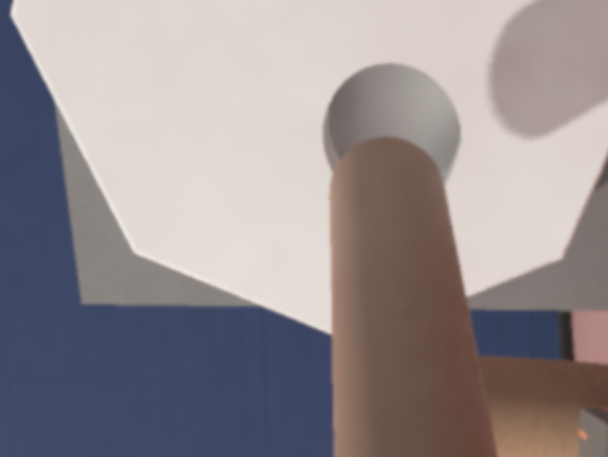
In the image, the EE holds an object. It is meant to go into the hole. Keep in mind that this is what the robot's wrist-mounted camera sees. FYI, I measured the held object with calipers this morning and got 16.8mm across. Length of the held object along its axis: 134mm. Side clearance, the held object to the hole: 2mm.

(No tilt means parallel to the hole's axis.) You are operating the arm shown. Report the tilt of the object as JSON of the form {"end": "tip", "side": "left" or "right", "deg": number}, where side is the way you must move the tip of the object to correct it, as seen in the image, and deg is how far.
{"end": "tip", "side": "right", "deg": 4}
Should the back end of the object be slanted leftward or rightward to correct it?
It should be slanted leftward.
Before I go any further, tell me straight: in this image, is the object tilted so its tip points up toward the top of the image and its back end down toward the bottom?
Yes
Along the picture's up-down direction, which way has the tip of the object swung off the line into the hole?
Upward
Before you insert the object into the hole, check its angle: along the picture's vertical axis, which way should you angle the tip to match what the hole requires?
Down
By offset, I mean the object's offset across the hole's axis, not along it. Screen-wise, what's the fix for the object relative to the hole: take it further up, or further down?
Take it further up on the screen.
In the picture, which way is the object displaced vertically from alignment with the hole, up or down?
Down
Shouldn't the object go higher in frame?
Yes
